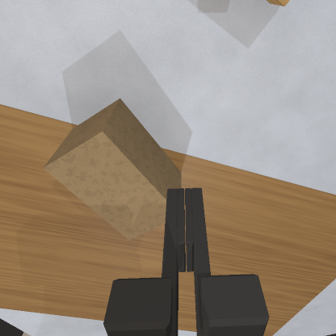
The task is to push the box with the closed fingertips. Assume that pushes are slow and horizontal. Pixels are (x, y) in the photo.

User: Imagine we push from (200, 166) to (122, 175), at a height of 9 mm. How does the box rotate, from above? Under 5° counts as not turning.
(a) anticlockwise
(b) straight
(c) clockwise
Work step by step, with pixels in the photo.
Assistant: In the photo, it goes mostly left.
The center of mass is at (124, 170). Projected to the push's height, it's at (127, 159).
The push's line passes below the center of mass.
Pushing left, below the center of mass, turns it clockwise.
Answer: c
